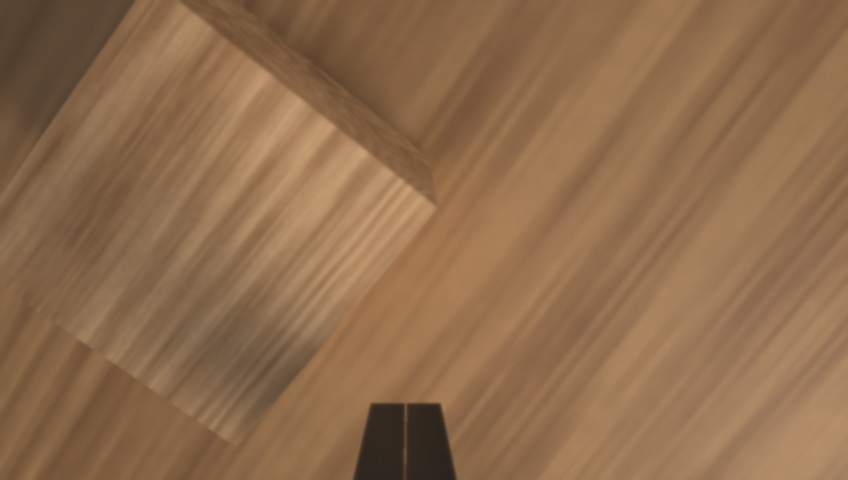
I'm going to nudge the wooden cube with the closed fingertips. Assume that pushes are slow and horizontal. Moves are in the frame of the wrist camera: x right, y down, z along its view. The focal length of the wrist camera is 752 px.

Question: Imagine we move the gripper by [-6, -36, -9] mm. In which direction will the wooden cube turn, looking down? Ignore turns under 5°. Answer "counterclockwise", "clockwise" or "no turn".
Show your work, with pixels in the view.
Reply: The push goes from [405, 438] to [365, 223].
In the view, it goes mostly up.
The center of mass is at [235, 198]. Projected to the push's height, it's at [206, 224].
The push's line passes right of the center of mass.
Pushing up, right of the center of mass, turns it counterclockwise.
Answer: counterclockwise

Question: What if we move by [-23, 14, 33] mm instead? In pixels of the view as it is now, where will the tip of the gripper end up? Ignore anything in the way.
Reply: [298, 464]
